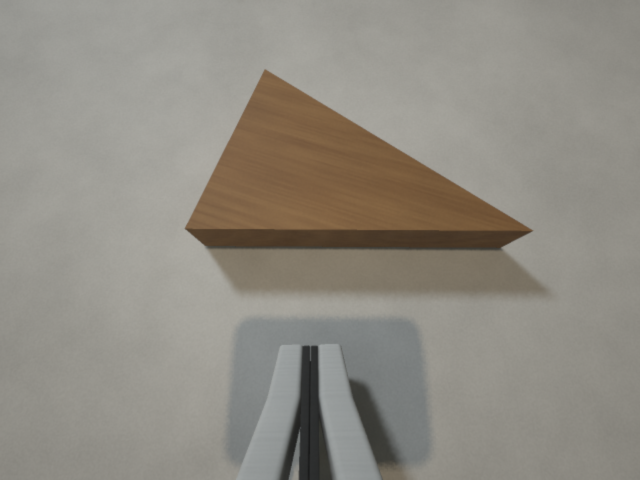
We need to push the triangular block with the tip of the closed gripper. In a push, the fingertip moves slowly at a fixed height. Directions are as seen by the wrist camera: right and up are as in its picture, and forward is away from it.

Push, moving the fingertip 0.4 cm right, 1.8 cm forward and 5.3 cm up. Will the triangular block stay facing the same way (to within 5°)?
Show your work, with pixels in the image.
The push goes from (310, 356) to (322, 202).
In the image, it goes mostly up.
The center of mass is at (323, 182).
The push's line passes through the center of mass.
Pushing up, through the center of mass, slides it with almost no turn.
Answer: Yes.

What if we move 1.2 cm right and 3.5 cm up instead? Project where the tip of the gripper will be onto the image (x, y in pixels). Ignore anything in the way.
(348, 248)
